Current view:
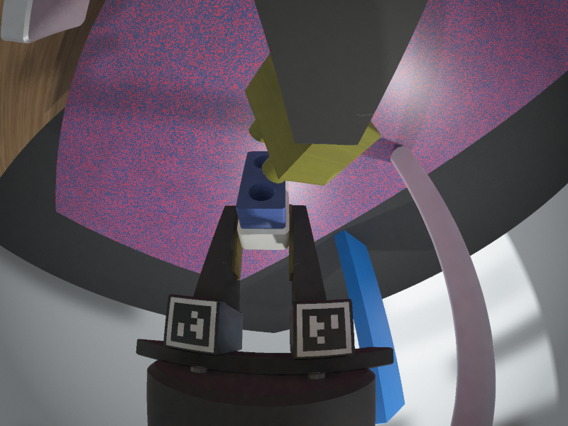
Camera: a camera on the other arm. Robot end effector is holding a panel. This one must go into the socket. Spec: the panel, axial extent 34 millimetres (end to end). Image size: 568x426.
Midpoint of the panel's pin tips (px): [265, 153]
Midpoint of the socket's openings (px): [263, 175]
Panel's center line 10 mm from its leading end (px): [280, 133]
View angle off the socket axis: 52°
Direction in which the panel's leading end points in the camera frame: [-0.56, 0.50, 0.66]
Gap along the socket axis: 11 mm
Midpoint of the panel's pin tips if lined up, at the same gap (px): [261, 150]
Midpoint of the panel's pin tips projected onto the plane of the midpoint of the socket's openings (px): [266, 177]
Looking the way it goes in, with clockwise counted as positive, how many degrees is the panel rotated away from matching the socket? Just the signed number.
-24
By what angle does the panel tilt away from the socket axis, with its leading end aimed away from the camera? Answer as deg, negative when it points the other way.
9
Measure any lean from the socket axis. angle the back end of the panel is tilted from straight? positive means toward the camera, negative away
+9°
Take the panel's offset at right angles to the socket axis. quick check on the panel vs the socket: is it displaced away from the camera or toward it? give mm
toward the camera, 2 mm
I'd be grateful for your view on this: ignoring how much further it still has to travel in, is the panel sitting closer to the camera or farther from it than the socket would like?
closer
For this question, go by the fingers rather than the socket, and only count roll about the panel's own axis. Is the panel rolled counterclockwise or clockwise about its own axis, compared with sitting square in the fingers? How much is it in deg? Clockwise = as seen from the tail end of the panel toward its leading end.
25° counterclockwise
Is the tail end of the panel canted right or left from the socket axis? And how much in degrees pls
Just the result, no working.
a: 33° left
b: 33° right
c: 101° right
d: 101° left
b
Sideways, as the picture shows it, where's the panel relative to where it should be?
Too far right
